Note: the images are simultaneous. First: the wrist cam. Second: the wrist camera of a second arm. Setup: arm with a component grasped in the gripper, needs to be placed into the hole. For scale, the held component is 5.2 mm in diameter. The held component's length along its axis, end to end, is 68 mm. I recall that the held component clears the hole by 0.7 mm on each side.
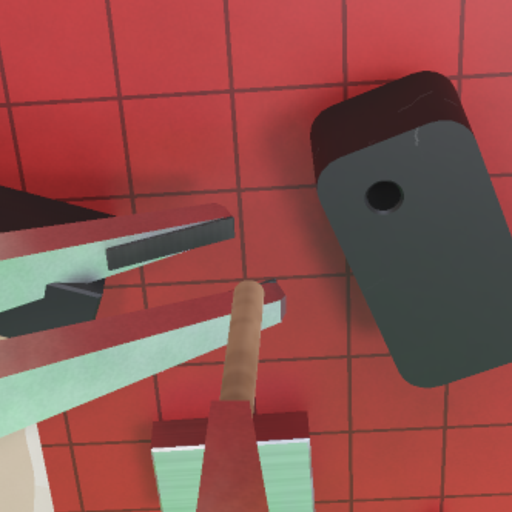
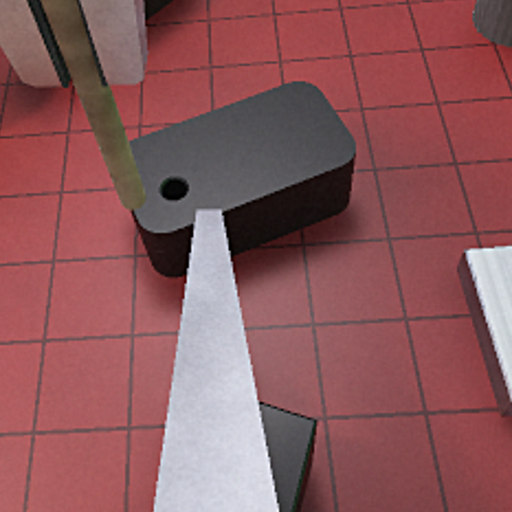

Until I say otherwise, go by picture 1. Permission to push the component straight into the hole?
No. Swing the component's rear end 4° right, pivoting on its tip. Shift the component 26.8 mm right and 5.7 mm to the far side. Then slide it straight in.
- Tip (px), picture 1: (249, 291)
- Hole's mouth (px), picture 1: (384, 197)
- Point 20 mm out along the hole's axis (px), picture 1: (396, 249)
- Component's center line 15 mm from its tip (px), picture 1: (243, 342)
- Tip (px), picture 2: (133, 199)
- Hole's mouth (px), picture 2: (174, 188)
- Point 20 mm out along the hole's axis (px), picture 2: (163, 142)
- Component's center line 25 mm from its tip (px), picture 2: (107, 127)
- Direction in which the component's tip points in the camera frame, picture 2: [0.10, 0.54, 0.84]
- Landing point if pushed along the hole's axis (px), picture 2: (159, 283)
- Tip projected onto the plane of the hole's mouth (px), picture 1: (247, 189)
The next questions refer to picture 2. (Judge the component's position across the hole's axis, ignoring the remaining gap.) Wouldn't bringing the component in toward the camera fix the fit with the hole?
No
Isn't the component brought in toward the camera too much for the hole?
Yes
